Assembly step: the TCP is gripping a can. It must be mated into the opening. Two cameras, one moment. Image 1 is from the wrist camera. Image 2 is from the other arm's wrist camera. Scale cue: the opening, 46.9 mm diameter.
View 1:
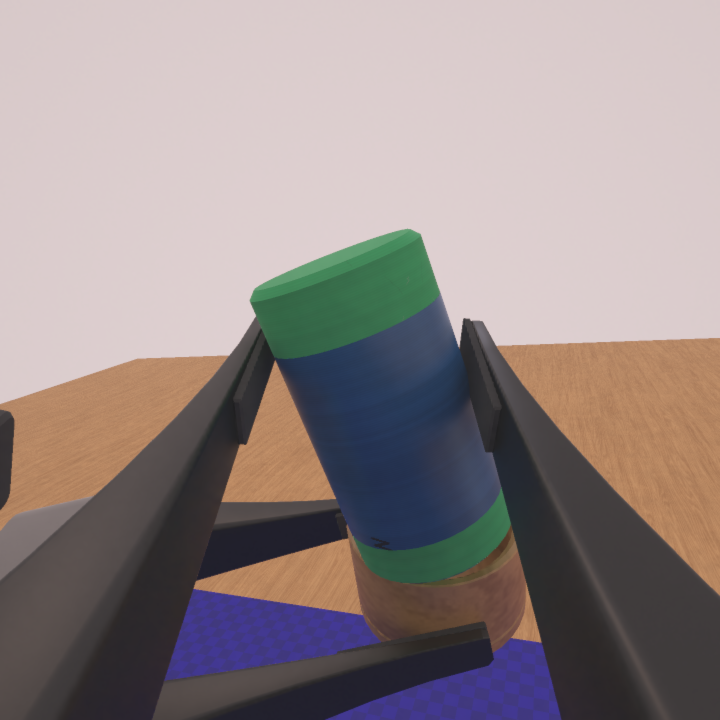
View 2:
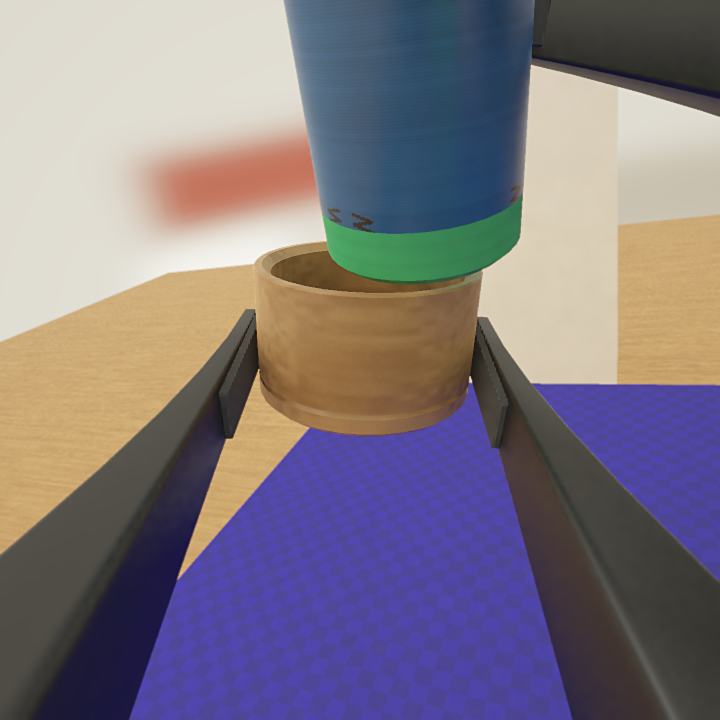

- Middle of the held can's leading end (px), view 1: (436, 530)
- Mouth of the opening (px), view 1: (433, 514)
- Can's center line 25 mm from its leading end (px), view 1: (407, 455)
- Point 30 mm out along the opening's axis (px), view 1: (426, 433)
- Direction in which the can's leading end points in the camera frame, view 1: [0.35, 0.90, 0.26]
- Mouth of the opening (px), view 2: (368, 262)
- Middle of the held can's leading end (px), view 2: (422, 241)
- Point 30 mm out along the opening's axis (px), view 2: (372, 126)
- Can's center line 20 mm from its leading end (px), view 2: (417, 154)
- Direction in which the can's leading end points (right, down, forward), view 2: [0.13, 0.79, 0.60]
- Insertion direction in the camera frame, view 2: [-0.03, 0.91, 0.41]
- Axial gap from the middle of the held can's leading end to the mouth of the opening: 0.56 cm
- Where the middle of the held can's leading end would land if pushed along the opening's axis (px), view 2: (420, 265)
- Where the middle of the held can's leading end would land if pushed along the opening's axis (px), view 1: (437, 545)

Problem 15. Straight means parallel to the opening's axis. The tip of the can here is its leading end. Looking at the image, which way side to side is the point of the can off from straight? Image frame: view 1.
Right

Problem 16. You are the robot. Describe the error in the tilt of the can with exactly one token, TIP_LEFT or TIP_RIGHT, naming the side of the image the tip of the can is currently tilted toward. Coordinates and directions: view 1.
TIP_RIGHT

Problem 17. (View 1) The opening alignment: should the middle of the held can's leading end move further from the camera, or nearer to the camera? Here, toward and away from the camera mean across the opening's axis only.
Further

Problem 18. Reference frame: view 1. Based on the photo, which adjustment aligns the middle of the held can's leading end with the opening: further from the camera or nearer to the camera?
Further

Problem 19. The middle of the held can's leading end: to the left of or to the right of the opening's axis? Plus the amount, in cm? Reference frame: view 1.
0.02 cm right

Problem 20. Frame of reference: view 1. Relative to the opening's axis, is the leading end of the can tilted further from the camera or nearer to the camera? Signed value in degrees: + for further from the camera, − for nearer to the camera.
-7

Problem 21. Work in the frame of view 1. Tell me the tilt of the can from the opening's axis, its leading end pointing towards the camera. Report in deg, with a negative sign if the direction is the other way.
7

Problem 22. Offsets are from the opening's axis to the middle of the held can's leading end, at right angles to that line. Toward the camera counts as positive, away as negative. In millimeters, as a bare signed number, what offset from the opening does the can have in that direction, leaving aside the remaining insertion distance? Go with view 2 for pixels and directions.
0.6
